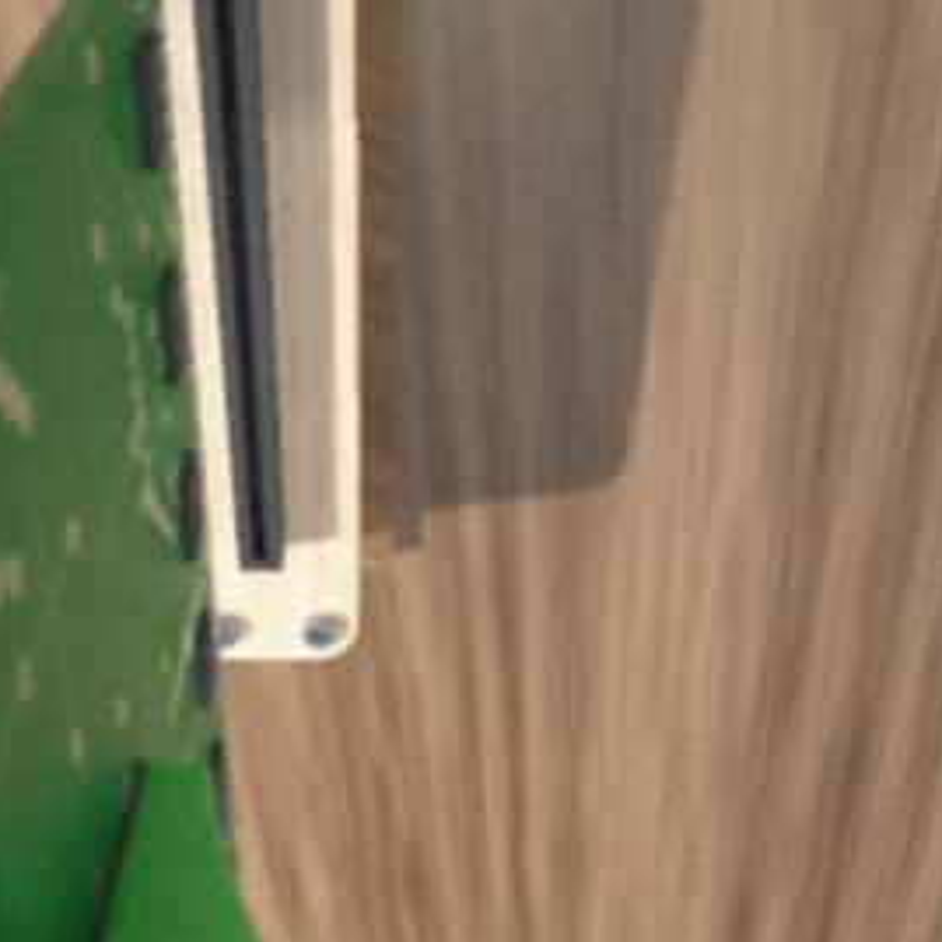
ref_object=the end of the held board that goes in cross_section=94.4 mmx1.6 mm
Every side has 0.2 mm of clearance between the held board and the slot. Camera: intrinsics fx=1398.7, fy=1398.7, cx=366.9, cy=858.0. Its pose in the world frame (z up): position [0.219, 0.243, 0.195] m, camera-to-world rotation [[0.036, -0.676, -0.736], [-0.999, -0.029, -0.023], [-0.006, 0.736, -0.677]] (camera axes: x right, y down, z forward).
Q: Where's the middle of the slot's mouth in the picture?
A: (235, 194)
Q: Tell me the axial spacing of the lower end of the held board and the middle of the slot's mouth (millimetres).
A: 52.0
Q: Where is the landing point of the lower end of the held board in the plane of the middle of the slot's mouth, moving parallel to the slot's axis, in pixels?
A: (243, 275)
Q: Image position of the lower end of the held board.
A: (203, 545)
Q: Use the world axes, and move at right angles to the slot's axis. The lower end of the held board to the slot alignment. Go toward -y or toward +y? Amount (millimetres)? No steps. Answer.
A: 0.6 mm +y
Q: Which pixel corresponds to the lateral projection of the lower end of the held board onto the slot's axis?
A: (191, 454)
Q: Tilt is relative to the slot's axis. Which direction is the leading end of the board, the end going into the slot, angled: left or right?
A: right
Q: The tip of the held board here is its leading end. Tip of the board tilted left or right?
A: Right
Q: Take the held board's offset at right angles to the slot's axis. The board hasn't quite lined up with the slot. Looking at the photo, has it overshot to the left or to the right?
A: It has overshot to the right.
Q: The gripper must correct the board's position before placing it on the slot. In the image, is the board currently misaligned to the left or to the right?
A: To the right
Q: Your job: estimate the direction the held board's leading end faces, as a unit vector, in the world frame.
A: [-0.05, -0.03, -1.00]
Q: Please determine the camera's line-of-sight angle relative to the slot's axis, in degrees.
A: 23
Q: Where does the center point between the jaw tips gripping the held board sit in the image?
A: (131, 862)
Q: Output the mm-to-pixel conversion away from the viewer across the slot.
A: 9.4
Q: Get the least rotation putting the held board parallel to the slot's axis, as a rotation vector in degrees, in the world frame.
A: [1, -3, 0]
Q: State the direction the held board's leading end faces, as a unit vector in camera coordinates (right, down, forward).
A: [0.03, -0.70, 0.71]
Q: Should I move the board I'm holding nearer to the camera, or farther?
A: I should move it nearer.
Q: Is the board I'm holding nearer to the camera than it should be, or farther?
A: It's farther than it should be.
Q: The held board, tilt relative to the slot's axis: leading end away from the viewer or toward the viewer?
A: away
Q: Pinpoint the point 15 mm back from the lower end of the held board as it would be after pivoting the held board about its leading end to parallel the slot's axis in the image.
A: (187, 654)
